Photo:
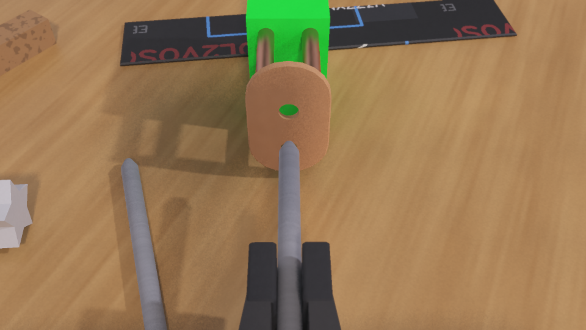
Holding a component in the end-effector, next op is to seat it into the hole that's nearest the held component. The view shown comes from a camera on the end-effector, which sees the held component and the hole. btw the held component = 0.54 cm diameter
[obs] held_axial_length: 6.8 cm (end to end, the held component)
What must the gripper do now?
It's lined up and straight, so push it straight in.
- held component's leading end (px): (289, 144)
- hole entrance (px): (288, 111)
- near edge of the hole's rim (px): (288, 104)
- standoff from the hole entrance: 12.9 mm
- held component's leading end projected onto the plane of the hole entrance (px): (288, 111)
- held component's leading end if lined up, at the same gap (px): (289, 144)
